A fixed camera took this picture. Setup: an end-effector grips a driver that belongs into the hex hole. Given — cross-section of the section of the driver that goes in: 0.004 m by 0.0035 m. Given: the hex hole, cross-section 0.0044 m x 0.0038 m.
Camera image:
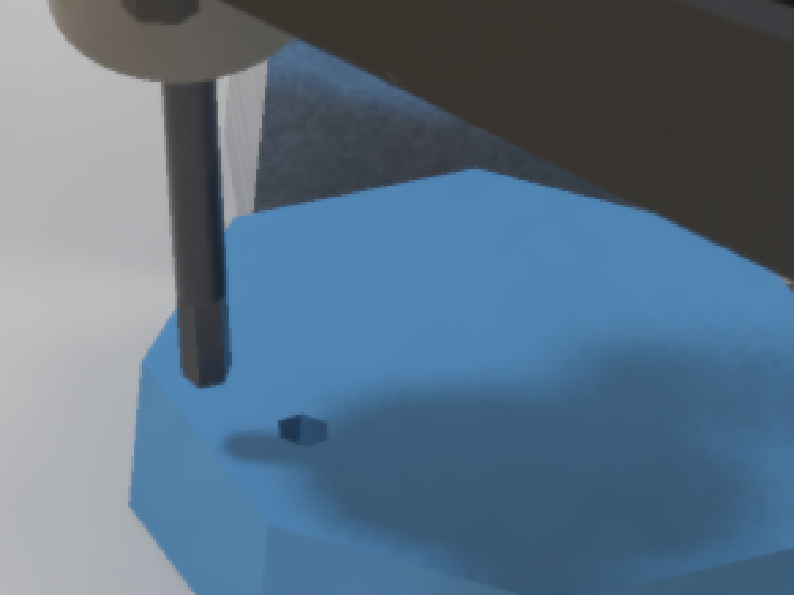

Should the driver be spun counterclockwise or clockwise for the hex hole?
Counterclockwise
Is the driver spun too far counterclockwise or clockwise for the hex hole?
Clockwise
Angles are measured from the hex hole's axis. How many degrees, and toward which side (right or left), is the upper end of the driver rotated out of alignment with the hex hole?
6° to the left
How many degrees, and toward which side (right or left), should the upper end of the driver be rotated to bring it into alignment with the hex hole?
6° to the right
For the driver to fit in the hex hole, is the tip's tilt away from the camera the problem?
Yes
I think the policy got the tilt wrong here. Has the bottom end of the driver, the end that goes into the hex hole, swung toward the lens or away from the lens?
away
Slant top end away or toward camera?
away
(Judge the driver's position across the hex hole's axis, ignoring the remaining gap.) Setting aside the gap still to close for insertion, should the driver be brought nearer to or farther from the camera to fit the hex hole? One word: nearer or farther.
farther
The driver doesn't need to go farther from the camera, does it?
Yes, it does.
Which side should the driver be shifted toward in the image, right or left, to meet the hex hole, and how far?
Right, 8 mm
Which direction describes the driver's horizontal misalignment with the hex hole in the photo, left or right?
Left
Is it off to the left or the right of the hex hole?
left
